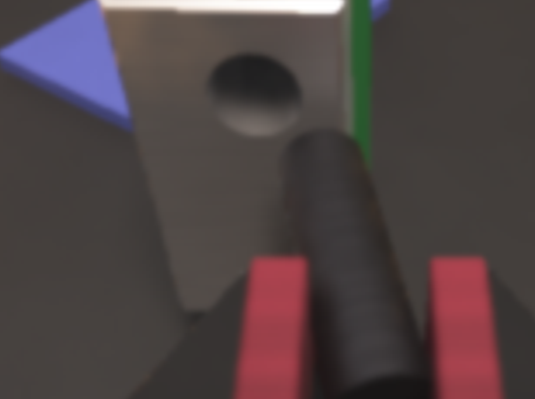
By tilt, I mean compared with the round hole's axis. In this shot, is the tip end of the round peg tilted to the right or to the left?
It's tilted to the left.

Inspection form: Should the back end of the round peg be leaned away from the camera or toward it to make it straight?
The back end should be leaned 3° away from the camera.

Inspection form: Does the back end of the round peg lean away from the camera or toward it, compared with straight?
The back end leans 3° toward the camera.

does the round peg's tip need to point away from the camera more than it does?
no

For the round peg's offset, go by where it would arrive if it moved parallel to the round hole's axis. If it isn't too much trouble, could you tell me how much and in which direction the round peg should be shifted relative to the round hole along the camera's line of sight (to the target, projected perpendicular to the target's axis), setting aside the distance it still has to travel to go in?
6.0 mm toward the camera

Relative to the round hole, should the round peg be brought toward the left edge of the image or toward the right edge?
It should be brought toward the left edge.

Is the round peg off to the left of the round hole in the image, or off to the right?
It's off to the right.
